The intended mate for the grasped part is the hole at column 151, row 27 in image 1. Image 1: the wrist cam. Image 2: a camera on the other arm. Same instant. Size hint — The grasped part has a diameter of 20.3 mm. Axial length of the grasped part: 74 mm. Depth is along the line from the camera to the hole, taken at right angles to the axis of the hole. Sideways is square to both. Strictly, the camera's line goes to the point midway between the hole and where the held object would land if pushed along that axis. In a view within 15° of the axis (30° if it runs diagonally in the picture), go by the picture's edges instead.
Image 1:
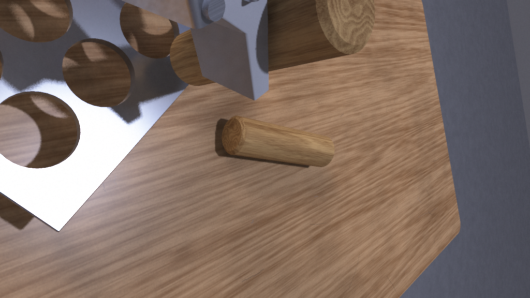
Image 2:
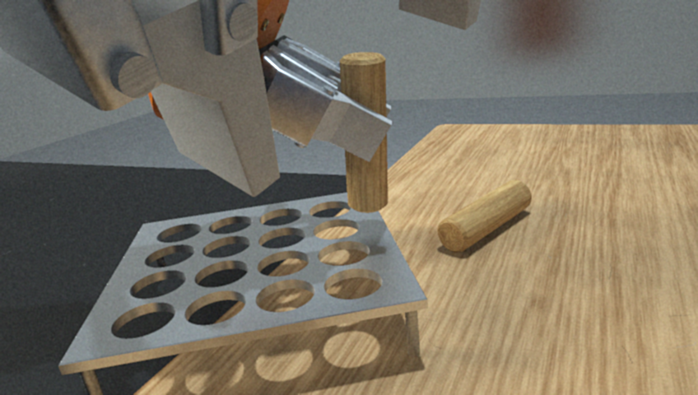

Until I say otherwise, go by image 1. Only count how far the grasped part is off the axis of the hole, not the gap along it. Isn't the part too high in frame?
No
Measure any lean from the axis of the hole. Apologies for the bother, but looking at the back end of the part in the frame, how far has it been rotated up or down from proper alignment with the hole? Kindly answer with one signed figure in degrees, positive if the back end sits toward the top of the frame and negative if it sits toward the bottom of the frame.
-3°
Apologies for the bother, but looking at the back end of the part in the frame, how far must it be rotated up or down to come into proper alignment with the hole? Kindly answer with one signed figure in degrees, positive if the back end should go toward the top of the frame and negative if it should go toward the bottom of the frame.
+3°
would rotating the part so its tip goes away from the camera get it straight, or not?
no
